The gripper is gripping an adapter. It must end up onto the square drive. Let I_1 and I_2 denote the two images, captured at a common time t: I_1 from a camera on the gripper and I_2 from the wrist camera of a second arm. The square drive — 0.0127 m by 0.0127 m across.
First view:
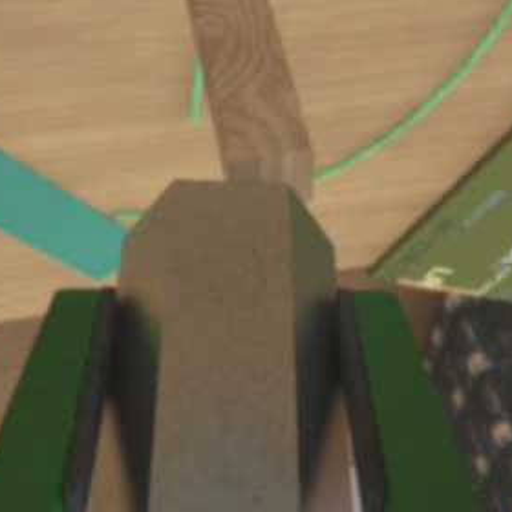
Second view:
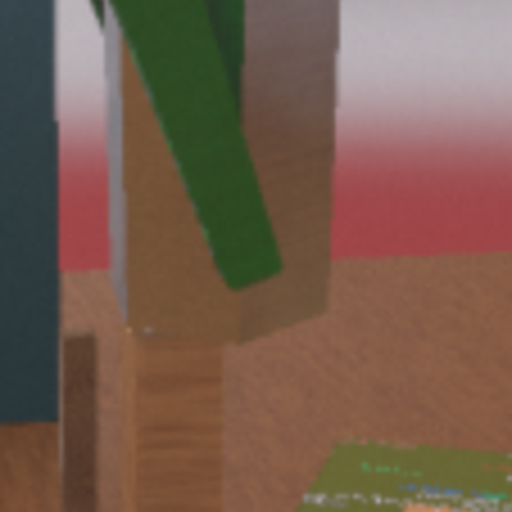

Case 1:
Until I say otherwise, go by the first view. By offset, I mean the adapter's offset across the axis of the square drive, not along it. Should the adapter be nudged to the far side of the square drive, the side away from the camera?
No

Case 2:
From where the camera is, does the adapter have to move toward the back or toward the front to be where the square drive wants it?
front

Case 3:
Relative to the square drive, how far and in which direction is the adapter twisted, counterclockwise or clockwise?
It's twisted 25° counterclockwise.

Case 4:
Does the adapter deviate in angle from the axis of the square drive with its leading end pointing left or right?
right

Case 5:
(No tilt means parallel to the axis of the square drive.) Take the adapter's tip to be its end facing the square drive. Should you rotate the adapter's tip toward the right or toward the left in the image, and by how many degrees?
Toward the left, 10°

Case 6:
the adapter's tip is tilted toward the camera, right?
no

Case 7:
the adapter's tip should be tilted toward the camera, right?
yes
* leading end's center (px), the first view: x=228, y=240
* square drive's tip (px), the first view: x=272, y=183
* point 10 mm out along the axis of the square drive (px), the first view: x=286, y=237
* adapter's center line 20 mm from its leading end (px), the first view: x=225, y=358
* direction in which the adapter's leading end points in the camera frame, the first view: [0.01, -0.77, 0.64]
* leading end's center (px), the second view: x=216, y=297
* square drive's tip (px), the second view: x=171, y=326
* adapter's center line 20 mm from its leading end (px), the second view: x=216, y=162
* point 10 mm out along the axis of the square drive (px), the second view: x=171, y=258
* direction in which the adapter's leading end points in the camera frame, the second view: [0.06, 0.90, 0.43]
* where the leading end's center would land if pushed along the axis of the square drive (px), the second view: x=215, y=337
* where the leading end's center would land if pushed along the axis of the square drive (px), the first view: x=221, y=209

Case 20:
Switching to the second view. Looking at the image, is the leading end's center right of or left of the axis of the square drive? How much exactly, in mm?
6.3 mm right

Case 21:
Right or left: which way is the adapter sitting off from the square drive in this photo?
right
